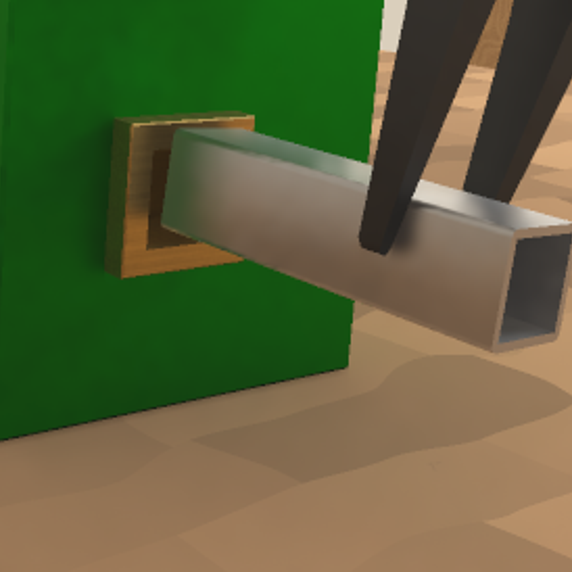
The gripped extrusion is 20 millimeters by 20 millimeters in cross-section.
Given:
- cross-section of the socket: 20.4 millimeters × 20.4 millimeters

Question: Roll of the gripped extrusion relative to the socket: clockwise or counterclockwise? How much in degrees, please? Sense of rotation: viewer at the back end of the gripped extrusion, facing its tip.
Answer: 4° clockwise
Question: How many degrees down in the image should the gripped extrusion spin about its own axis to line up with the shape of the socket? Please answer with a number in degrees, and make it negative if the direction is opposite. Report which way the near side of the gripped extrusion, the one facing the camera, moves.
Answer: 4
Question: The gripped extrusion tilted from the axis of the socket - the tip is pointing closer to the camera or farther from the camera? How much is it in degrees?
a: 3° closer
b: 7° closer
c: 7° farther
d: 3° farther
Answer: b
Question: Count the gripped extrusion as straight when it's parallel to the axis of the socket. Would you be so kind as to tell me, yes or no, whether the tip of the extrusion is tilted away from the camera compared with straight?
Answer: No
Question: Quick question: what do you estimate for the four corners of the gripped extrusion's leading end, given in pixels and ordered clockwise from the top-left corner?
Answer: [174, 128], [244, 127], [229, 223], [160, 228]
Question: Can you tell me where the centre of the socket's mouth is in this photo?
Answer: [190, 196]
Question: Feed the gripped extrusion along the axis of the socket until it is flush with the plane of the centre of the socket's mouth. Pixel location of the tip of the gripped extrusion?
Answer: [192, 173]
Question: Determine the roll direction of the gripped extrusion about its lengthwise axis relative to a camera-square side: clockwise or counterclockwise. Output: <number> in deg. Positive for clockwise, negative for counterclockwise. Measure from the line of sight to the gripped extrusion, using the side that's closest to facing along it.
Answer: -14
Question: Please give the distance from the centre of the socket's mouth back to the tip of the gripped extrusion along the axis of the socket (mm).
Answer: 3.5
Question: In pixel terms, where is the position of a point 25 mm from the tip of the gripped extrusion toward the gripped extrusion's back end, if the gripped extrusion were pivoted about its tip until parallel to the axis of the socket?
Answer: [287, 207]
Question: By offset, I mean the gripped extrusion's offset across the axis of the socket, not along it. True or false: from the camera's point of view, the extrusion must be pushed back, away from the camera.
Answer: True
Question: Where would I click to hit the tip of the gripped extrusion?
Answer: [203, 177]
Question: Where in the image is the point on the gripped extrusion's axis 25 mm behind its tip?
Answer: [298, 208]
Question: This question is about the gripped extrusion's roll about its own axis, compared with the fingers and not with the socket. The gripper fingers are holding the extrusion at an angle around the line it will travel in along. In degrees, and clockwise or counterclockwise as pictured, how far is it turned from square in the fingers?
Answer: 17 degrees, counterclockwise
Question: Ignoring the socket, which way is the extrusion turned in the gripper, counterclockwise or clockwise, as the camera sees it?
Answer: It's turned counterclockwise in the gripper.
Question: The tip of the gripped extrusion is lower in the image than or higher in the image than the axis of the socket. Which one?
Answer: higher
